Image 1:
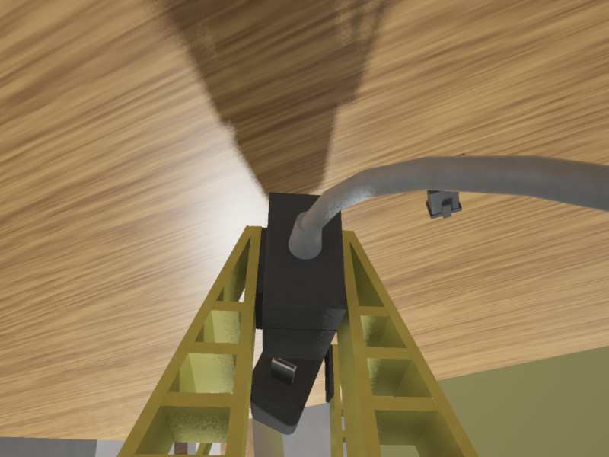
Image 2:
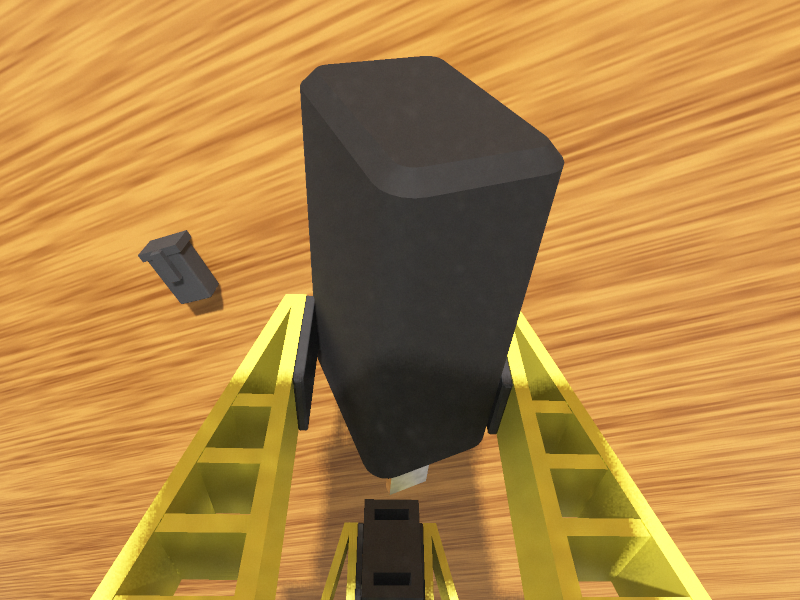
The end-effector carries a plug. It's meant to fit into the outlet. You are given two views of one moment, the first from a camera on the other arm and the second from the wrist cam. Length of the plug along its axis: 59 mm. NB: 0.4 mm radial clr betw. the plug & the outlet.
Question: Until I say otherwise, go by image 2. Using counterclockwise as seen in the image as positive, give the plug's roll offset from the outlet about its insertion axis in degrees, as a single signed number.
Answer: 23

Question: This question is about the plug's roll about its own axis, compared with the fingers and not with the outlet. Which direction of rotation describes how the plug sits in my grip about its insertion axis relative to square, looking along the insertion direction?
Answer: Counterclockwise

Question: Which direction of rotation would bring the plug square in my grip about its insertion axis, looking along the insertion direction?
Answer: Clockwise

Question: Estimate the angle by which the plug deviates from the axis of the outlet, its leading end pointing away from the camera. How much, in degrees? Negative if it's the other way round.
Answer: 2

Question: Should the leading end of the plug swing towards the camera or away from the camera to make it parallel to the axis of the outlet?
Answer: Towards

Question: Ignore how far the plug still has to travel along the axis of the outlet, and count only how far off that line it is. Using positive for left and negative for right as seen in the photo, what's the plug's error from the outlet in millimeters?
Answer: +2 mm

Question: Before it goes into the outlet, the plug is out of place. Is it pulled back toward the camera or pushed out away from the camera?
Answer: Pushed out

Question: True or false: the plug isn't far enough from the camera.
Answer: False
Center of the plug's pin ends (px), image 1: (294, 340)
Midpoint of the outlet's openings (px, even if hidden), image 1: (294, 309)
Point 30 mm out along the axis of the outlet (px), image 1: (286, 352)
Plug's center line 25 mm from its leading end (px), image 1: (289, 368)
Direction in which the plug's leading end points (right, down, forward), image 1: [0.08, -0.57, -0.82]
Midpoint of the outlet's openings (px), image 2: (392, 545)
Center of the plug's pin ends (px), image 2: (390, 452)
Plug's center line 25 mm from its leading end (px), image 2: (399, 351)
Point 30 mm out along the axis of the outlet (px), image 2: (401, 459)
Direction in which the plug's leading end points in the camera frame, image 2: [-0.06, 0.74, 0.67]
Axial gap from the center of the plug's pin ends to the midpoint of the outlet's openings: 28 mm
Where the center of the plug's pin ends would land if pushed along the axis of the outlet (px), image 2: (383, 532)
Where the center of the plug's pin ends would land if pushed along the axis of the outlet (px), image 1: (303, 297)

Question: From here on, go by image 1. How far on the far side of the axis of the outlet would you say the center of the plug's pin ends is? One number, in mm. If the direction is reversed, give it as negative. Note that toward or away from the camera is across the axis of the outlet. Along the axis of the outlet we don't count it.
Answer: 3

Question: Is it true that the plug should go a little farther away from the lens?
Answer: No
